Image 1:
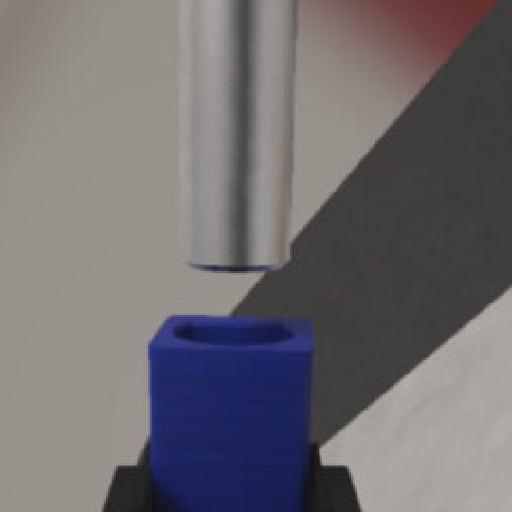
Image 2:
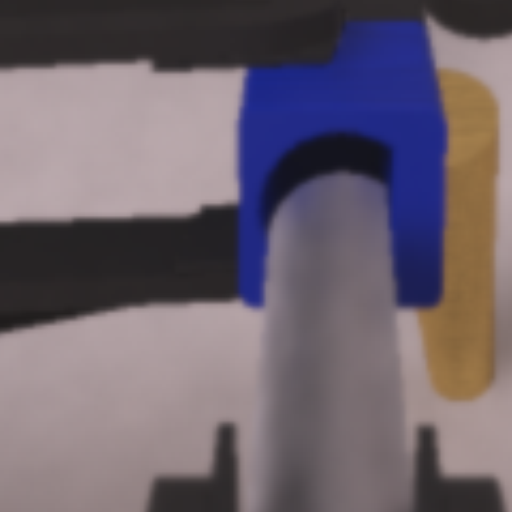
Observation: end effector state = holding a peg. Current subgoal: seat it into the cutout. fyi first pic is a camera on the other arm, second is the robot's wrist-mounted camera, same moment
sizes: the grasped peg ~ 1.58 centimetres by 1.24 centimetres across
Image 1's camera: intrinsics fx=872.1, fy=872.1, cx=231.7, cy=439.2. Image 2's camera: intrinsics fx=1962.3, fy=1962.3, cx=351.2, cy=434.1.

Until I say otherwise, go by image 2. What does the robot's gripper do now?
It's lined up and straight, so guide it straight in.
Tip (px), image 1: [235, 265]
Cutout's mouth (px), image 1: [235, 331]
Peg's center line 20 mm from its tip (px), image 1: [236, 120]
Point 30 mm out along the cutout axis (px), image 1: [236, 118]
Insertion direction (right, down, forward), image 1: [-0.01, 0.94, 0.33]
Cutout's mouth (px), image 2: [341, 212]
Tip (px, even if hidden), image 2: [342, 241]
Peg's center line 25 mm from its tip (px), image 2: [344, 327]
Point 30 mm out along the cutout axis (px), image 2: [343, 309]
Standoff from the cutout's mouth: 9.8 mm
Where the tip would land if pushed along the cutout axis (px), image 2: [341, 212]
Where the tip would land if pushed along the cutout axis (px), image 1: [235, 331]
